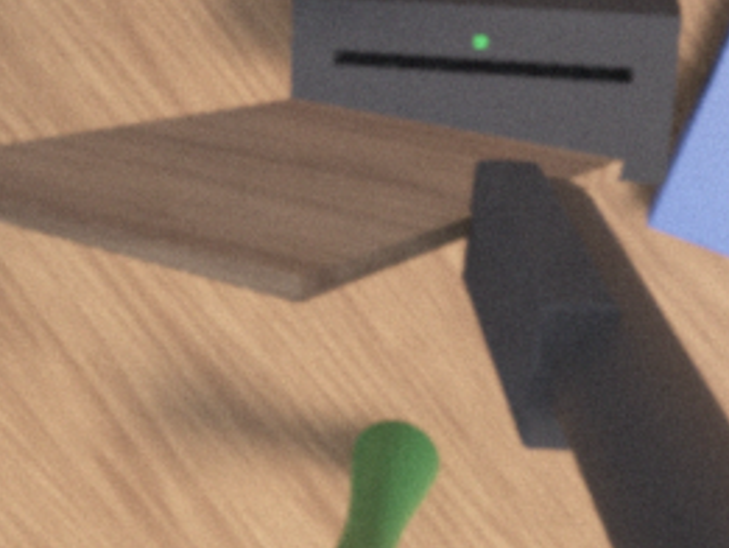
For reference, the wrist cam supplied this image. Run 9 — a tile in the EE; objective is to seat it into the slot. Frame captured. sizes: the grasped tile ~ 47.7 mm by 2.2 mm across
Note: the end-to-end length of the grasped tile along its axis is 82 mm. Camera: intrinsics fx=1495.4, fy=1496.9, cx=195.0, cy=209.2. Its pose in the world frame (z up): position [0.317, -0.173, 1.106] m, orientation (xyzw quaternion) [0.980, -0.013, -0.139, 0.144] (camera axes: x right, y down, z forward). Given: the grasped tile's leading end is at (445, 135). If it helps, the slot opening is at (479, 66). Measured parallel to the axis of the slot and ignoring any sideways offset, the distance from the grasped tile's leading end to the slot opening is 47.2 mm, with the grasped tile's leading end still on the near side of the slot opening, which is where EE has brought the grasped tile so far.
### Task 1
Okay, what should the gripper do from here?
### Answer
Tilt the tile's back end 18° right and 6° toward the bottom of the picture, pivoting on its tip. Twist it 3° counterclockwise, as seen from its back end. Then push it straight in.
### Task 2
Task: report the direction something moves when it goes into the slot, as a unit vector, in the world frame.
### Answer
[0.00, 0.00, -1.00]
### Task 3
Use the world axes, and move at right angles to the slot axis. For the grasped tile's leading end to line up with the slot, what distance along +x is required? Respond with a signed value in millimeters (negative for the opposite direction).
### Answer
0
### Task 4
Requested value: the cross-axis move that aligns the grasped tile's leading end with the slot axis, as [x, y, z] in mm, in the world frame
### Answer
[0.0, -0.1, 0.0]
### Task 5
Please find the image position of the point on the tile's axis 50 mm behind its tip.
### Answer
(252, 182)
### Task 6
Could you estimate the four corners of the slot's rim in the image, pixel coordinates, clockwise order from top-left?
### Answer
(333, 49), (633, 68), (631, 84), (332, 65)
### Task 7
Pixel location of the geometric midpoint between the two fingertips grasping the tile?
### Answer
(183, 208)
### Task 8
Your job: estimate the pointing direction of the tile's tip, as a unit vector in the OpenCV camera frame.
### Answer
[0.55, -0.14, 0.82]
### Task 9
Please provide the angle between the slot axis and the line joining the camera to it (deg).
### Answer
12°
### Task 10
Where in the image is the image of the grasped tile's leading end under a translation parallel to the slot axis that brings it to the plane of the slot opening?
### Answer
(479, 65)
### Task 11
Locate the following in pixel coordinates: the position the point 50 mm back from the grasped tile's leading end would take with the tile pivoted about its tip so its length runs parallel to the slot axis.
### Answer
(390, 252)
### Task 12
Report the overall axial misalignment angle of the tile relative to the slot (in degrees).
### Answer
19°
